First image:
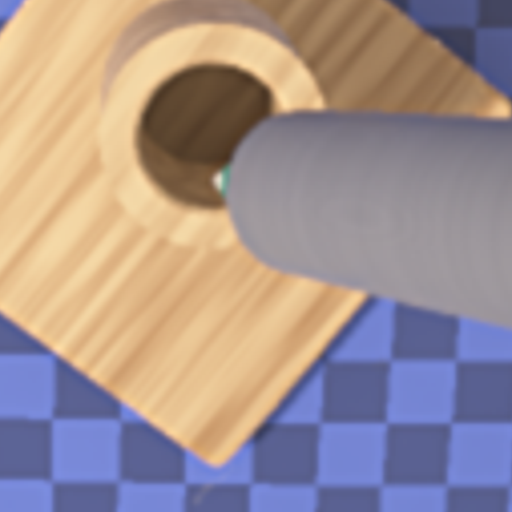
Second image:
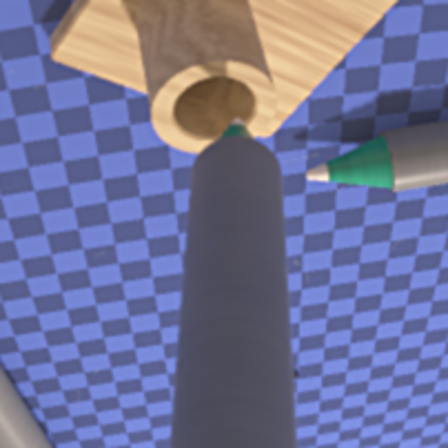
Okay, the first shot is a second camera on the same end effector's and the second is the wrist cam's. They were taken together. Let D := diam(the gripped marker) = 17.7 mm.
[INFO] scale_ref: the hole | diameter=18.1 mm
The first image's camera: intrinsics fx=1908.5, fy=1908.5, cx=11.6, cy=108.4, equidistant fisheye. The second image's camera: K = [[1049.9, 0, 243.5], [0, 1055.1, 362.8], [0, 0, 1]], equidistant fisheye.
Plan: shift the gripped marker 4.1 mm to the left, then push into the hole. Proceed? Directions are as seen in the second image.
No. Swing the gripped marker's tail end 7 degrees to the right and 19 degrees away from the viewer, pivoting on its leading end. Then make that move, and push it straight in.
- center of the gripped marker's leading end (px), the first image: (223, 180)
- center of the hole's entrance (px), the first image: (213, 137)
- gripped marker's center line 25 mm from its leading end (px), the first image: (310, 193)
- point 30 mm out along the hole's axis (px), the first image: (228, 194)
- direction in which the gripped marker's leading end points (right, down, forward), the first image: [-0.26, -0.02, 0.97]
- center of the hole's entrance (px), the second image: (214, 109)
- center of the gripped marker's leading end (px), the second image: (237, 121)
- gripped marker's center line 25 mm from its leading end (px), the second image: (236, 180)
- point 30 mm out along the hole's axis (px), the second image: (238, 213)
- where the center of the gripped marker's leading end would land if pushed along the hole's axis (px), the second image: (232, 103)
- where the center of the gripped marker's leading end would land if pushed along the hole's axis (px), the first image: (220, 170)
